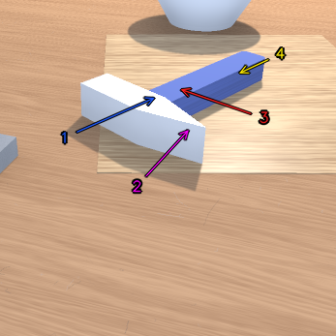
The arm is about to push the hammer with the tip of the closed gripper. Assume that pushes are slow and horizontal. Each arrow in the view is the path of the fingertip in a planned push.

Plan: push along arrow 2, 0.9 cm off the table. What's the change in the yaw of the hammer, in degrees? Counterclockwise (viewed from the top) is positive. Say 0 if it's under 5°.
28
